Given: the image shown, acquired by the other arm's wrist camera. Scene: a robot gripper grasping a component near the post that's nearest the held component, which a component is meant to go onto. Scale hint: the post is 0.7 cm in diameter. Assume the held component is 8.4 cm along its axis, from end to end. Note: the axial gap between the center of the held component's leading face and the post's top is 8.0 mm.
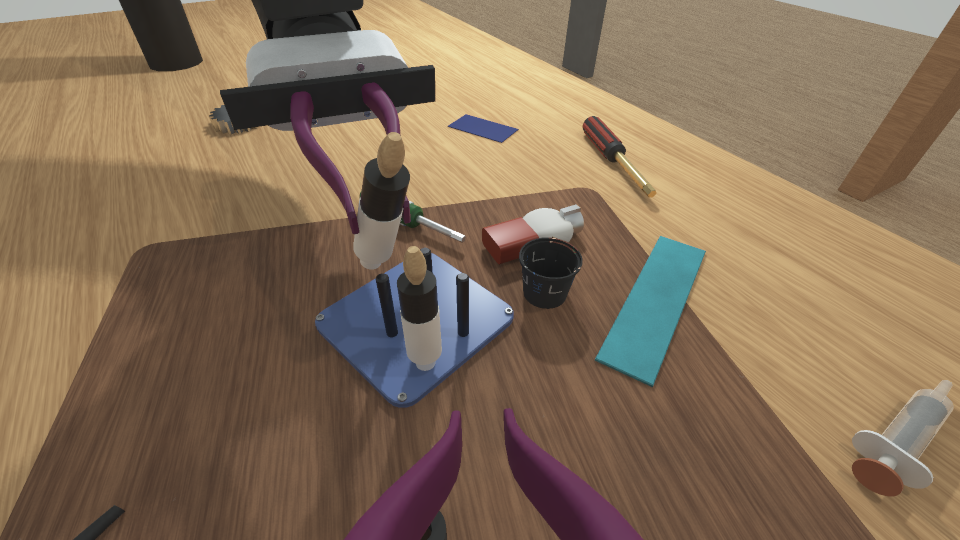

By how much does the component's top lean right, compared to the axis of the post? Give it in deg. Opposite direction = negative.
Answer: 12
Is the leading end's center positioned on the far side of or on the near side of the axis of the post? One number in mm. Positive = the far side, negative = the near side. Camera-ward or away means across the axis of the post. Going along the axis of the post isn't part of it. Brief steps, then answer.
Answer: Leading end at (370, 260), post at (381, 276)
Gap along the axis ≈ 8.0 mm
Pushed straight on, it lands at (373, 272)
Its miss has a component of 6.2 px to the far side
Scale that way ≈ 1.26 px/mm
Offset = 6.2 / 1.26 = 4.9 mm
Answer: 4.9
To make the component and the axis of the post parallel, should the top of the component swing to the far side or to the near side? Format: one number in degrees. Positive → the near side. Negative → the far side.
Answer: -17
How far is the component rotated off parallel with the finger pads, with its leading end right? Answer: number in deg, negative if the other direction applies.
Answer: -11
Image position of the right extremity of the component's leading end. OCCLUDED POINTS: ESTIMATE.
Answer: (381, 260)
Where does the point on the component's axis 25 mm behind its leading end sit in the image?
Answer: (376, 231)
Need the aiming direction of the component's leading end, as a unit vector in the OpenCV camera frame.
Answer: [-0.29, 0.52, 0.80]
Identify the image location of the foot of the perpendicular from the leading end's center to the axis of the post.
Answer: (379, 265)
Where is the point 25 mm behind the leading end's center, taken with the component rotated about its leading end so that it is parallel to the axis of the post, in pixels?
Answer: (362, 222)
